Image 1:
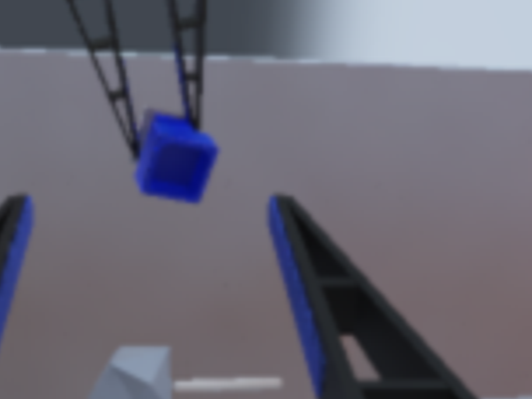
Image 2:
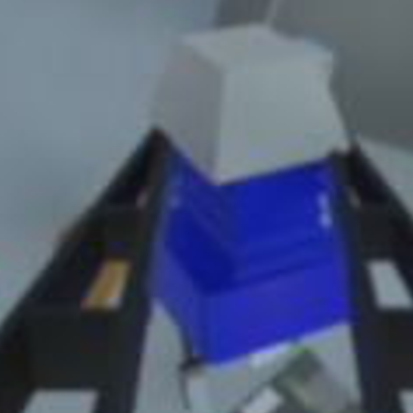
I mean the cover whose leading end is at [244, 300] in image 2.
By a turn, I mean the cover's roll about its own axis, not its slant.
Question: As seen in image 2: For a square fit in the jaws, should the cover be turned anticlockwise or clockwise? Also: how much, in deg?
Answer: 28 degrees clockwise

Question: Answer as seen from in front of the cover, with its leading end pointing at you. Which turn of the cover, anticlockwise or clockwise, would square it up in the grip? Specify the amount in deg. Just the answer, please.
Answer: 28 degrees anticlockwise
